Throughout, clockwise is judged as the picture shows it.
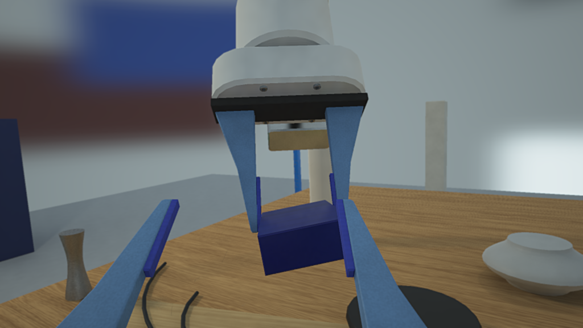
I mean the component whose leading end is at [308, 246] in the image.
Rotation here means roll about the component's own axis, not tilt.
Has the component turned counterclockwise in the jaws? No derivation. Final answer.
Yes
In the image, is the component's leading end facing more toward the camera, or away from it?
Toward
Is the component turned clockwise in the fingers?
No
